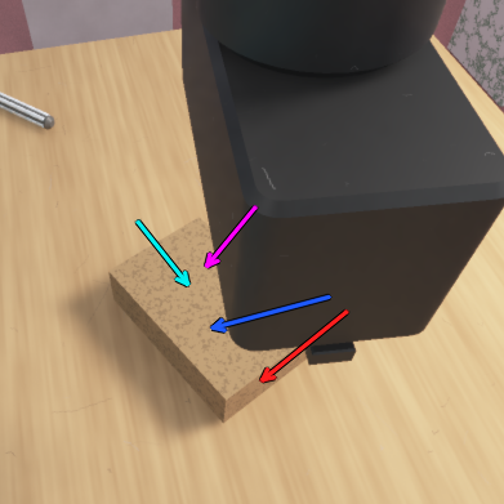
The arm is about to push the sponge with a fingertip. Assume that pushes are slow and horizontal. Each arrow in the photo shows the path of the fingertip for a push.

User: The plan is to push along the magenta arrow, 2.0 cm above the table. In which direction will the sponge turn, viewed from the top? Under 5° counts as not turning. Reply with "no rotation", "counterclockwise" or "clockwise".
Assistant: counterclockwise

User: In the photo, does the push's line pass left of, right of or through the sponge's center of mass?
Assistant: Left of it

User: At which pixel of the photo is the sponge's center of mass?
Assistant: [210, 312]

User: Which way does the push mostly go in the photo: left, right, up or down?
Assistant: down

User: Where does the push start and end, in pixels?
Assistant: From [255, 207] to [207, 265]
